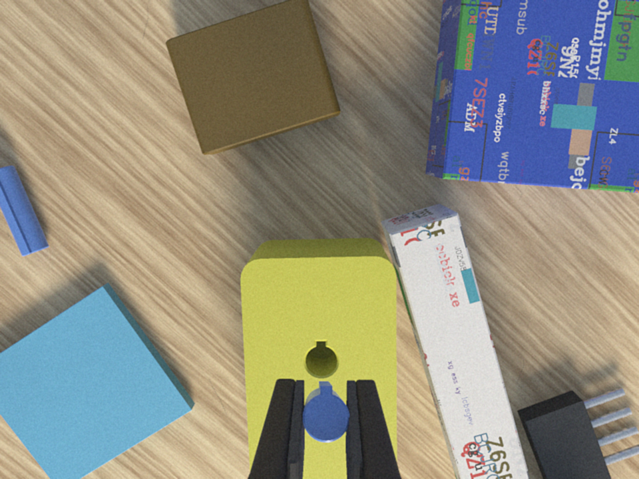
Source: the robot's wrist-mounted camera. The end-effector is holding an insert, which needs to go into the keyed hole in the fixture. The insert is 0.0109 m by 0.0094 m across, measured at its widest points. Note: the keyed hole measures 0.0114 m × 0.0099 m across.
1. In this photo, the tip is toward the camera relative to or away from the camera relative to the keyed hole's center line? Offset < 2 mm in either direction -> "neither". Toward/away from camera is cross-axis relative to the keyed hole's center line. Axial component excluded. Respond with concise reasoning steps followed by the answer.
Tip at (323,406), keyed hole at (321,361)
Gap along the axis ≈ 32.2 mm
Pushed straight in, it lands at (324,359)
Its miss has a component of 2.3 px toward the camera
Scale that way ≈ 3.09 px/mm
Offset = 2.3 / 3.09 = 0.7 mm
So: neither
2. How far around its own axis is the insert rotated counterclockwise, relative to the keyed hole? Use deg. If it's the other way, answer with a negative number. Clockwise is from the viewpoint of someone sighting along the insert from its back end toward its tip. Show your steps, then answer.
Across its tip, its midline runs from (304,406) to (341,406)
Matched to the keyed hole, that would run from (304,406) to (341,405)
So it's rolled about 2° clockwise
So: -2
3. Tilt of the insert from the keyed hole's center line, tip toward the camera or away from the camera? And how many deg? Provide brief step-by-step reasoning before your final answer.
If it were straight, the insert would be seen about 26° from end-on
It's seen about 4° from end-on
Its back end leans 26 - 4 = 22° toward the camera, so its tip points away from the camera
So: away, 22 degrees
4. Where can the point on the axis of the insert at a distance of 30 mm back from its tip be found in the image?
(326,417)
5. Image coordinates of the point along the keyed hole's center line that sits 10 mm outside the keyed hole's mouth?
(320,374)
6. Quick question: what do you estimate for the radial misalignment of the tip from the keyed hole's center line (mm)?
1.2 mm
